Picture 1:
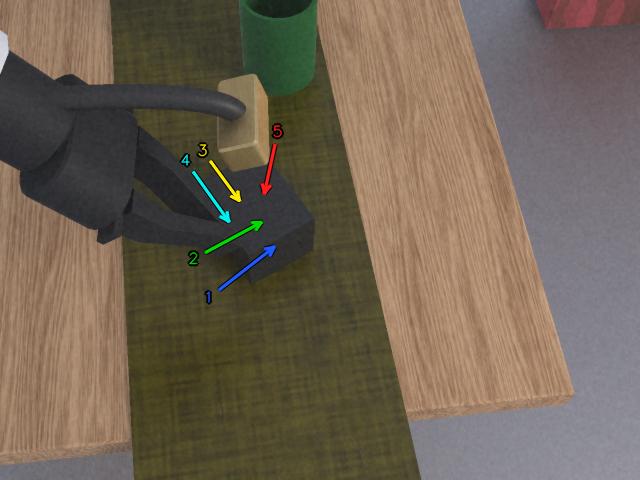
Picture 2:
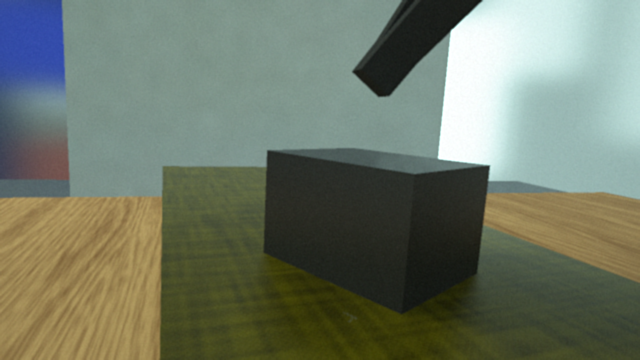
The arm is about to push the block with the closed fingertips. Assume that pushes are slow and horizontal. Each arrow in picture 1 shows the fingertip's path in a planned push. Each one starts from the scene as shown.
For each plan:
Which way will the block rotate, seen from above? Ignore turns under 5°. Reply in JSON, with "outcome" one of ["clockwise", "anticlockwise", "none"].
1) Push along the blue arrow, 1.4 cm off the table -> {"outcome": "anticlockwise"}
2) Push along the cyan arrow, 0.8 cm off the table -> {"outcome": "anticlockwise"}
